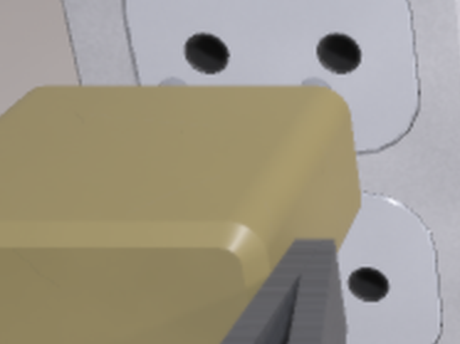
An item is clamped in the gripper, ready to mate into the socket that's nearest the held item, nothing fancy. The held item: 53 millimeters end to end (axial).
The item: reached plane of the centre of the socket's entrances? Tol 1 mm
No
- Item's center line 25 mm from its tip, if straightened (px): (176, 178)
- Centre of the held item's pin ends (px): (246, 90)
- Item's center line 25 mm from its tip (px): (176, 179)
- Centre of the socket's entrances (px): (272, 53)
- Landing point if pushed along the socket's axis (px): (273, 56)
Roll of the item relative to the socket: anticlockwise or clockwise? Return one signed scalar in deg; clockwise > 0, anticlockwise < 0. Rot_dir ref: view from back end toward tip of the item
0.0
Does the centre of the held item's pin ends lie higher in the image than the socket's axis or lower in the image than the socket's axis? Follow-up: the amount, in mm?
0.5 mm lower
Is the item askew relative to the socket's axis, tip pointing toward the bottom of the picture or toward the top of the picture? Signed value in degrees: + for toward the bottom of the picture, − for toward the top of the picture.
-0.3
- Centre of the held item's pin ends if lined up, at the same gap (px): (246, 86)
